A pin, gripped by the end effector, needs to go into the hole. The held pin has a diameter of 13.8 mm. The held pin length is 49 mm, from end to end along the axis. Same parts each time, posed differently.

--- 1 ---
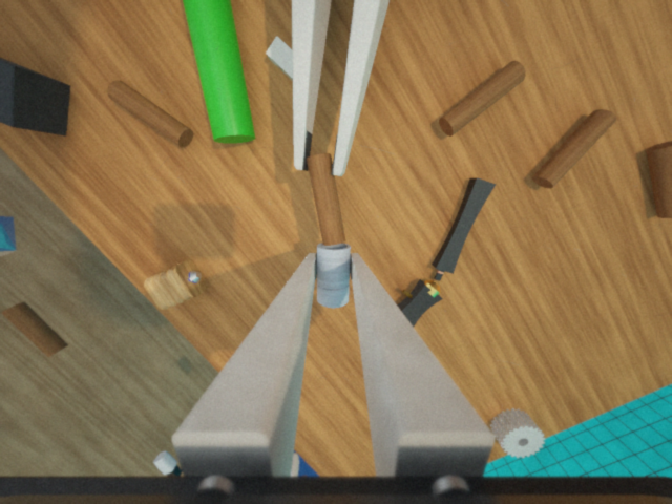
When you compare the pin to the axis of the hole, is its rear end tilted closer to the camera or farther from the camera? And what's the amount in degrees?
2° farther
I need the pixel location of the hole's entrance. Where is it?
(333, 245)
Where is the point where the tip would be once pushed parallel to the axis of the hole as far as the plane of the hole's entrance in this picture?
(334, 244)

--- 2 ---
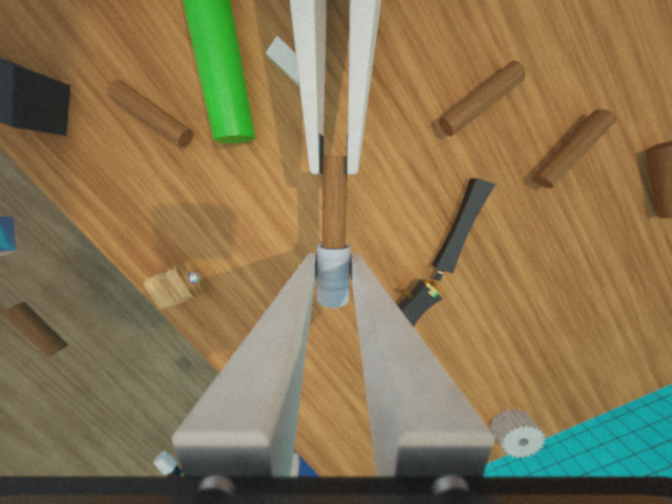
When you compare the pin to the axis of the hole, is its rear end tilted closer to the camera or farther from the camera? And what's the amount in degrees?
0°
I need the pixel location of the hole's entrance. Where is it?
(333, 245)
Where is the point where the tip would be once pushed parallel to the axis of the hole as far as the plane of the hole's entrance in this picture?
(333, 245)

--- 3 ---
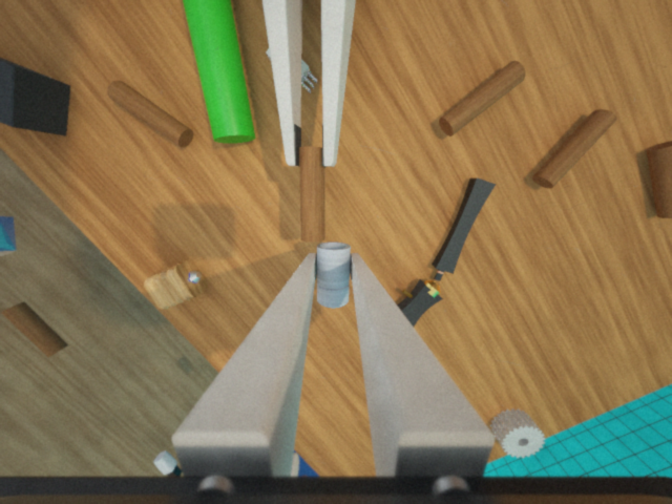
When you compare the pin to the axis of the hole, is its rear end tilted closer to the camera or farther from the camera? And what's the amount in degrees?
0°
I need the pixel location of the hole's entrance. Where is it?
(333, 245)
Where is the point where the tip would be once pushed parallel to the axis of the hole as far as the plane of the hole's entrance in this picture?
(312, 246)

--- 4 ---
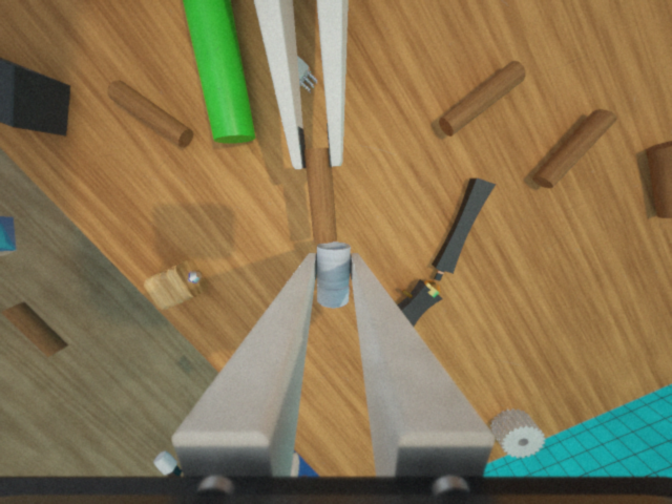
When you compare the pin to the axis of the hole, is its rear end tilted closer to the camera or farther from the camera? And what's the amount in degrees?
3° closer
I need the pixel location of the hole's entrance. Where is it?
(333, 245)
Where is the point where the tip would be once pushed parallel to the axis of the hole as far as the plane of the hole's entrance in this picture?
(325, 246)

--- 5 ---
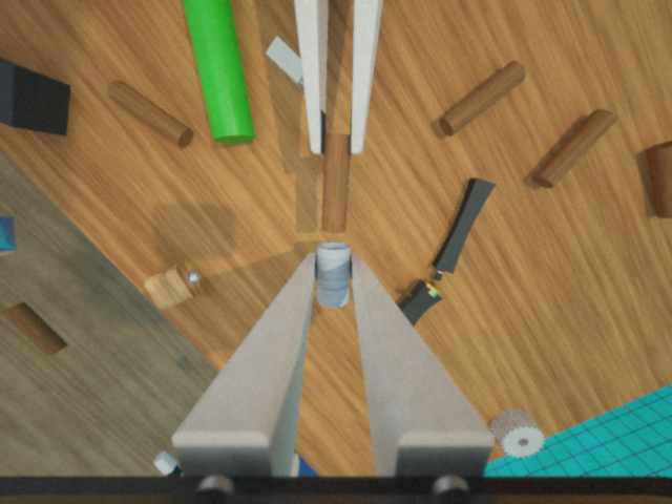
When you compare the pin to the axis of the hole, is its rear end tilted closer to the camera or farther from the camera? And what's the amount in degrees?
3° closer
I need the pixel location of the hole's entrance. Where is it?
(333, 245)
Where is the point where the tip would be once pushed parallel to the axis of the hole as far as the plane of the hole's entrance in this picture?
(333, 246)

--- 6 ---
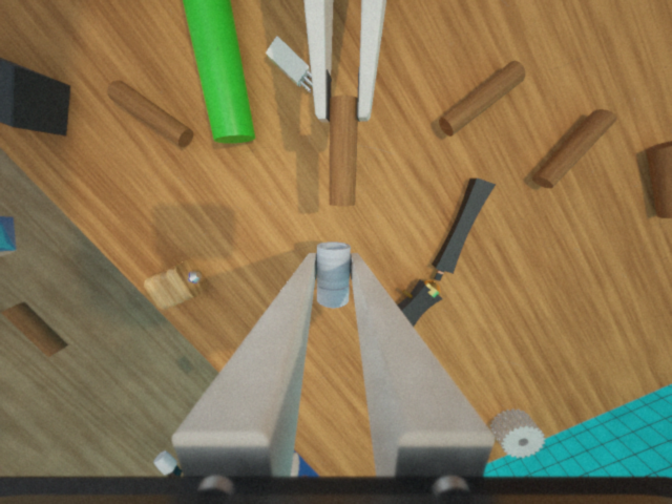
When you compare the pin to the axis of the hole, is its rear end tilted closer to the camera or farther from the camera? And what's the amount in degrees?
2° closer
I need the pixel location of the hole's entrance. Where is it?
(333, 245)
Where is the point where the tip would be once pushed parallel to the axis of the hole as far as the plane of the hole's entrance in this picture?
(341, 249)

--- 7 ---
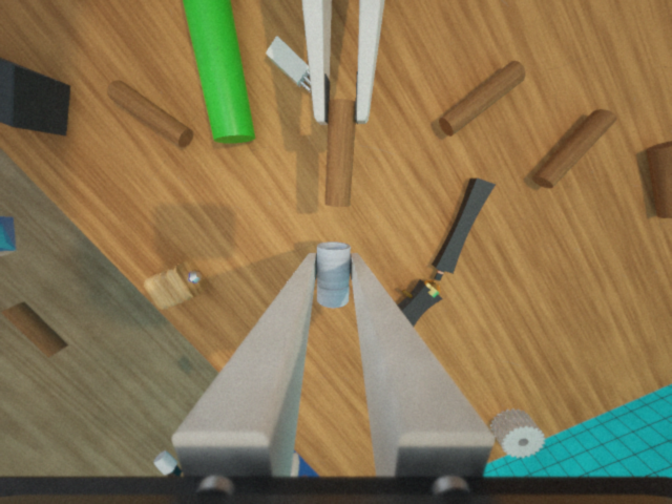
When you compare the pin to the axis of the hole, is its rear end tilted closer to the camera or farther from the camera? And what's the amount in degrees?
3° closer
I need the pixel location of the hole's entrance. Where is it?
(333, 245)
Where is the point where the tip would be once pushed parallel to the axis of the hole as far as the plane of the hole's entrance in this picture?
(336, 247)

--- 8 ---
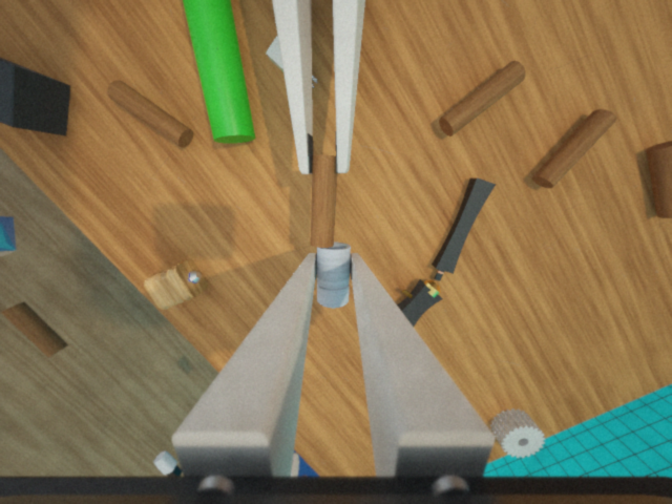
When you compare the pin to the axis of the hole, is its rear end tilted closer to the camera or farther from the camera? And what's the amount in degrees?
1° closer
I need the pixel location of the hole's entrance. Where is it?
(333, 245)
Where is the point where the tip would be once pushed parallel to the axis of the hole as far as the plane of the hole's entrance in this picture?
(322, 245)
